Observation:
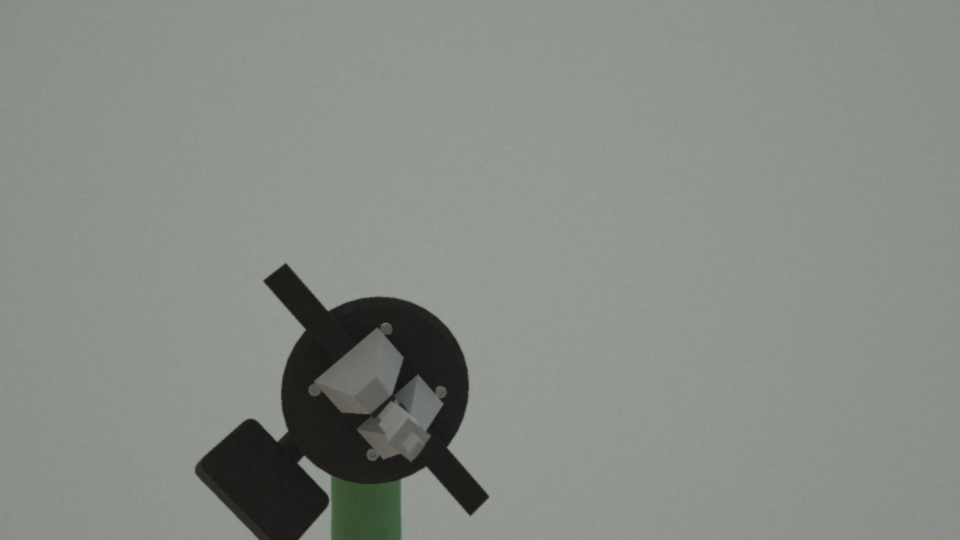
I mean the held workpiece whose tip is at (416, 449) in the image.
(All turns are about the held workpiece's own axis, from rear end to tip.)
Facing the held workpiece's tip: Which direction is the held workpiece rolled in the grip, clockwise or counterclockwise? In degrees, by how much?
10 degrees counterclockwise

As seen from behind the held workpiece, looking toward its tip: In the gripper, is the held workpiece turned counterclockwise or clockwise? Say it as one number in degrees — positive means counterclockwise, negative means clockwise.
-10
